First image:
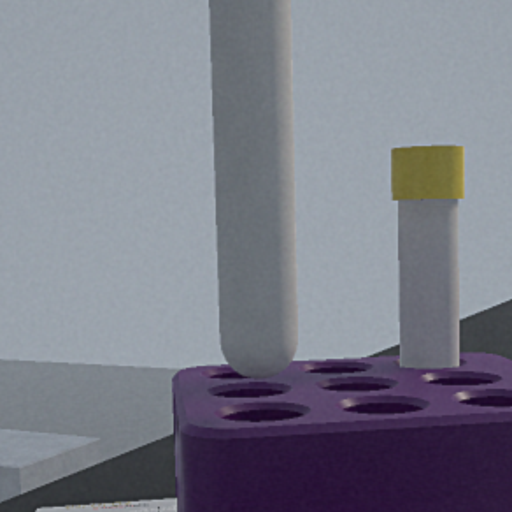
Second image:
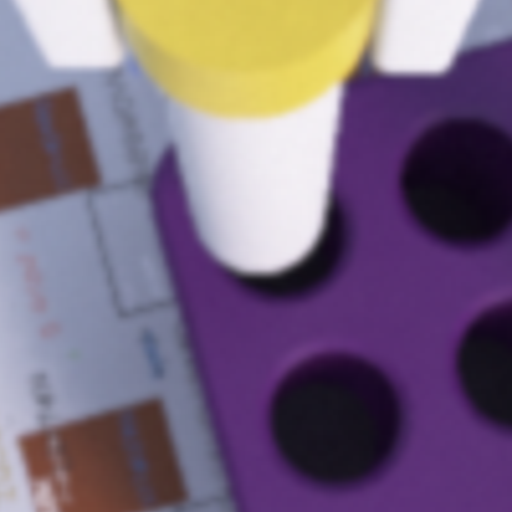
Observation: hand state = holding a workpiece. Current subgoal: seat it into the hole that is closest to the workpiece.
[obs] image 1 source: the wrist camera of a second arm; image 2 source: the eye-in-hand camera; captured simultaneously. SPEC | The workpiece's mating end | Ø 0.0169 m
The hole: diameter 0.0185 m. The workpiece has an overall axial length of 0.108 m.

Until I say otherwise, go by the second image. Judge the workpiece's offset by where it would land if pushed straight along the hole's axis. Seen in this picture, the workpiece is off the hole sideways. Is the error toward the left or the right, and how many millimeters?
Toward the left, 3.1 mm
